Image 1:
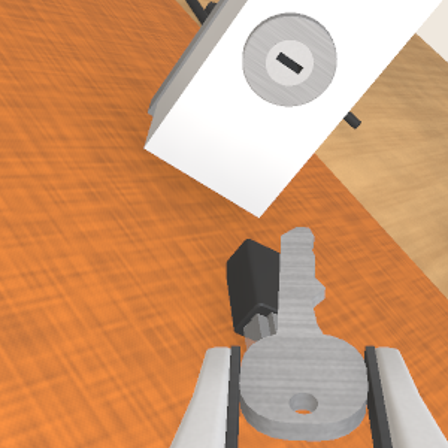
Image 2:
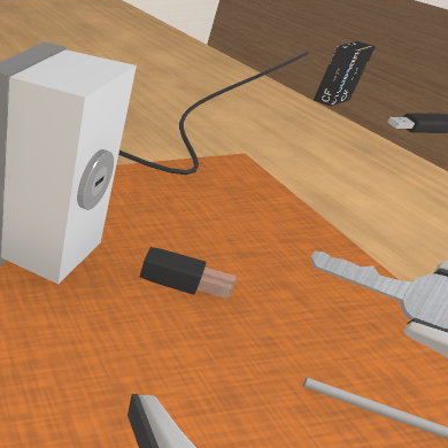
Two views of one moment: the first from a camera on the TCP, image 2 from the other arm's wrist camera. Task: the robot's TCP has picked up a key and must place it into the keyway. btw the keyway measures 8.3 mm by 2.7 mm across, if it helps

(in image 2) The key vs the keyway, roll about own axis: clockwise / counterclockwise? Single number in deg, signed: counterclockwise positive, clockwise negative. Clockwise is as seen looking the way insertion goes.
36
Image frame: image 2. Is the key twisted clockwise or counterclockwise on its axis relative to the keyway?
counterclockwise
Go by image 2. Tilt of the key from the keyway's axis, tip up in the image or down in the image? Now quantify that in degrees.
up, 2 degrees
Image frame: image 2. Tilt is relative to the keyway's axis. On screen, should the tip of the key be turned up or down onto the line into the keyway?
down
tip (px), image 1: [302, 232]
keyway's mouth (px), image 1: [289, 63]
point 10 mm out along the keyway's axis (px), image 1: [290, 76]
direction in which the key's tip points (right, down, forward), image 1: [0.05, -0.52, 0.85]
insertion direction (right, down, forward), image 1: [0.01, -0.52, 0.85]
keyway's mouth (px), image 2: [99, 181]
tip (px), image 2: [312, 254]
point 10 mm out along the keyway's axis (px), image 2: [119, 188]
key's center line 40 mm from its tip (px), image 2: [437, 302]
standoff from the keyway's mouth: 89.9 mm
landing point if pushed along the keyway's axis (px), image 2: [99, 181]
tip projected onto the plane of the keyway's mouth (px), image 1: [289, 62]
